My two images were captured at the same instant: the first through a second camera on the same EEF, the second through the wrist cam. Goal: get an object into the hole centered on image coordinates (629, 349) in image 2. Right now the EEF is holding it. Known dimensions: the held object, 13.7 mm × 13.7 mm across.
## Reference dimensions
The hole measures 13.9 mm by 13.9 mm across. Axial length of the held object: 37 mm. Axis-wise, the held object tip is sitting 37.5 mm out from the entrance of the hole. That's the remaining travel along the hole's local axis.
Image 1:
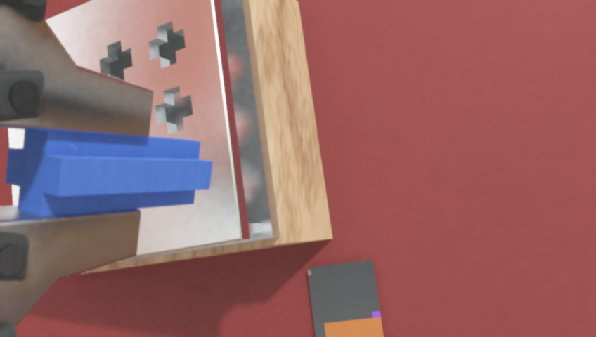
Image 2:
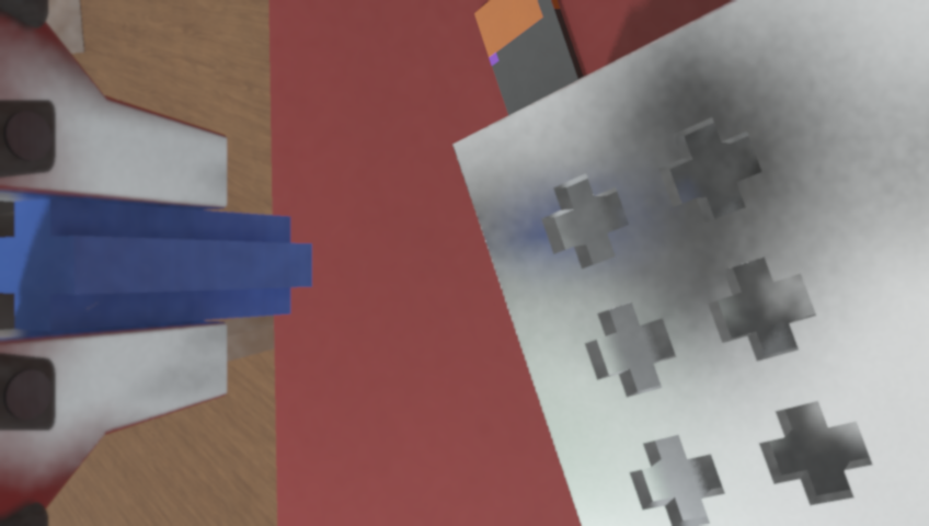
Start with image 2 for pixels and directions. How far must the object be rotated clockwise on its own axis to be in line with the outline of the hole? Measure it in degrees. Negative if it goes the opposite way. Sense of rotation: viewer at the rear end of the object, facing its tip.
-19
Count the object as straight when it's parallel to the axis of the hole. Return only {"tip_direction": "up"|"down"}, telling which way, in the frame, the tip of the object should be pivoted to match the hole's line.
{"tip_direction": "up"}
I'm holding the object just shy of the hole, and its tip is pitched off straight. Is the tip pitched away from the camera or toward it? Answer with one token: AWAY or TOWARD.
AWAY
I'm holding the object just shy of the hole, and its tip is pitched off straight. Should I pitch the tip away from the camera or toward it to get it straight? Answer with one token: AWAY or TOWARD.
TOWARD
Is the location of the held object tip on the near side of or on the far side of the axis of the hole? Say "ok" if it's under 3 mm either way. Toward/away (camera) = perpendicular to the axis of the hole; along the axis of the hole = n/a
Far side
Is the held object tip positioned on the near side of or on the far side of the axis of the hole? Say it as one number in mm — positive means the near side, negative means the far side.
-33.2
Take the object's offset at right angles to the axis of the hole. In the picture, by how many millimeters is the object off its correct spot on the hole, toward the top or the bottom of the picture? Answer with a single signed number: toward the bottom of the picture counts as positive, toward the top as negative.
-24.1 mm
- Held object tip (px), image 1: x=186, y=170
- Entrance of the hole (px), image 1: x=173, y=110
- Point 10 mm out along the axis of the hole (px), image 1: x=151, y=104
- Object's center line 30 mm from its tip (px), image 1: x=70, y=171
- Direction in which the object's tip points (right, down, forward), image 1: [0.50, 0.00, 0.87]
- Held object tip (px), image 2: x=274, y=265
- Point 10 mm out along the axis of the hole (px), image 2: x=602, y=361
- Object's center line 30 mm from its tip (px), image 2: x=91, y=265
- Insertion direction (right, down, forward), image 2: [0.54, -0.08, 0.84]
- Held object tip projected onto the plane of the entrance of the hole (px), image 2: x=426, y=247
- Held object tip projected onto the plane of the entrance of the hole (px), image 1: x=270, y=180
